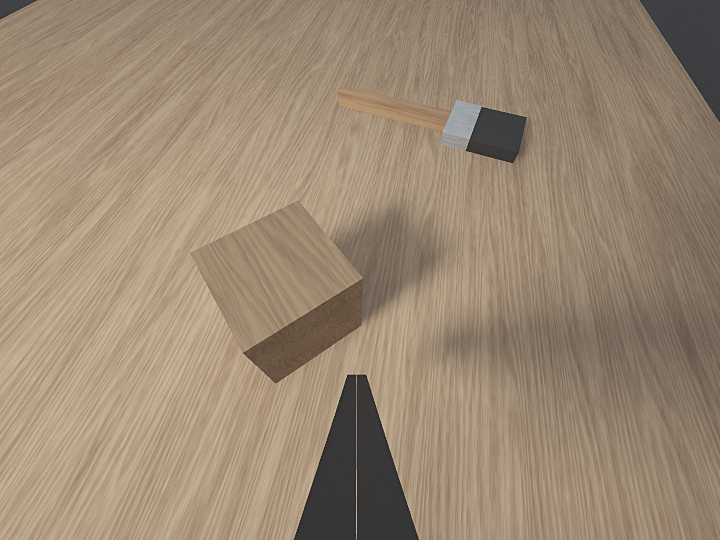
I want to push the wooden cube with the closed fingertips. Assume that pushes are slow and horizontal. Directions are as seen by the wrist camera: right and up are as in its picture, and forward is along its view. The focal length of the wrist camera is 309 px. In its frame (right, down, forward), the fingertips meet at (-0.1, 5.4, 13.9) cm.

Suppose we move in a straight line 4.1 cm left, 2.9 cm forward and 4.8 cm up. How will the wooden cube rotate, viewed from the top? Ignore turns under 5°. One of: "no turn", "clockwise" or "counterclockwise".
no turn

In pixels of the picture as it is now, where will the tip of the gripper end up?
(282, 280)

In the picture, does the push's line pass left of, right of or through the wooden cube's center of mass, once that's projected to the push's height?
Through it

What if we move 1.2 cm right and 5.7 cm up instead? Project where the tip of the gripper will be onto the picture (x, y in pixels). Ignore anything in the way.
(383, 262)

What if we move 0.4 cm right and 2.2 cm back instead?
(367, 412)
